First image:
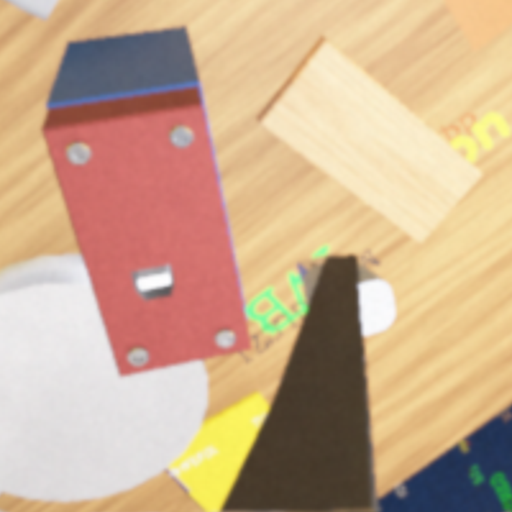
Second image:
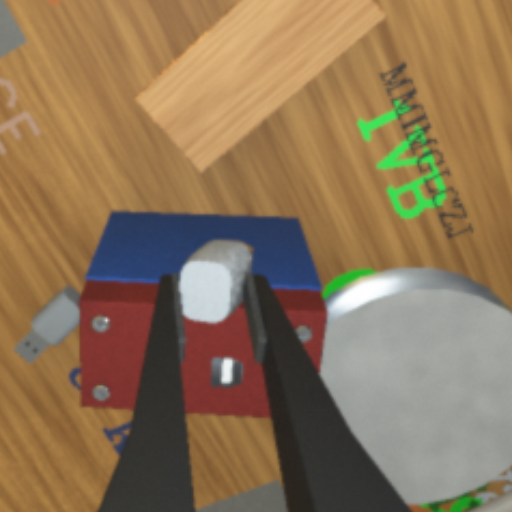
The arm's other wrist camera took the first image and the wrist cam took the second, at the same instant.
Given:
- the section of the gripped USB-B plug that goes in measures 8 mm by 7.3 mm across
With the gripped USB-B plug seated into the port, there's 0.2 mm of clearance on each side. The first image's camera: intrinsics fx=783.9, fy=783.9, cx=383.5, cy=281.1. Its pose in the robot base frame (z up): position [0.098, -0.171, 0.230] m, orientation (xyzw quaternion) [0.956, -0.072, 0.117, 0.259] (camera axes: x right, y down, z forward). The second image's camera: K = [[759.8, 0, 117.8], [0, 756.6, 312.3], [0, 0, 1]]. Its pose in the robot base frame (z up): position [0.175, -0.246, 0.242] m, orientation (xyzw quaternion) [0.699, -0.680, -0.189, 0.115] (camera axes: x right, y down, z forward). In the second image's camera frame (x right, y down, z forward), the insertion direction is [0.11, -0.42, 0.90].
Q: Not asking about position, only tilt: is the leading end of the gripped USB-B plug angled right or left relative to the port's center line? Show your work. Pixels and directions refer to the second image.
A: Leading end at (236, 258)
20 mm back along its center line: (216, 279)
If it were straight, that would be at (240, 294)
The difference has a component of 22.5 px left
At about 5.16 px/mm, that's 22.5 / 5.16 = 4.4 mm
Its tail end leans asin(4.4 / 20) = 13° that way, so its leading end points right
Answer: right

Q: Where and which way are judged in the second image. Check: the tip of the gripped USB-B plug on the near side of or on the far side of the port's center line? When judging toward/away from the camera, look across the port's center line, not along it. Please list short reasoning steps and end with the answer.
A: The second image: leading end at (236, 258), port at (227, 372)
The first image: leading end at (316, 272), port at (154, 283)
Let g be the gap along the axis, d the offset away from the second image's camera, and s the offset to the right in the second image
s ≈ 3.8 mm
In the second image it looks -25.0 mm out along the axis: 0.49 g + 0.87 d - 0.02 s = -25.0
In the first image it looks 33.5 mm across the axis (right is positive): -0.95 d + 0.31 s = 33.5
Solving: g = 9.5 mm, d = -34.0 mm
Answer: near side

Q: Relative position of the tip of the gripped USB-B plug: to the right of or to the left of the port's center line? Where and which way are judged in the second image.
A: right

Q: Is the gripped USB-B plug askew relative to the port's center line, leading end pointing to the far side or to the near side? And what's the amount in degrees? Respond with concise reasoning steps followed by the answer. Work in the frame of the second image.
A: Leading end at (236, 258)
20 mm back along its center line: (216, 279)
If it were straight, that would be at (240, 294)
The difference has a component of 15.2 px to the near side
At about 4.69 px/mm, that's 15.2 / 4.69 = 3.2 mm
Its tail end leans asin(3.2 / 20) = 9° that way, so its leading end points to the far side
Answer: far side, 9 deg
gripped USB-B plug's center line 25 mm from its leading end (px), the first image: (355, 302)
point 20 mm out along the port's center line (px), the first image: (156, 332)
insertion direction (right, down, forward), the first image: [-0.26, -0.48, 0.84]
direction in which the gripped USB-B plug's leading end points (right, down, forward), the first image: [-0.36, -0.23, 0.90]
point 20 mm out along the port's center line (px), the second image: (228, 416)
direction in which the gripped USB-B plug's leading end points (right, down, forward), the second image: [0.34, -0.27, 0.90]
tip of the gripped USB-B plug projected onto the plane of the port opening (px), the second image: (235, 244)
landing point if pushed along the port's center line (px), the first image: (308, 252)

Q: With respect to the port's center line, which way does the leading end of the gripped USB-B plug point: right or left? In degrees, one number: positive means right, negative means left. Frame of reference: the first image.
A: -8

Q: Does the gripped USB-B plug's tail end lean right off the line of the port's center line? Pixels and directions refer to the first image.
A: yes

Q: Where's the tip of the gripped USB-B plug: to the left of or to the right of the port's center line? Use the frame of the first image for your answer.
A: right
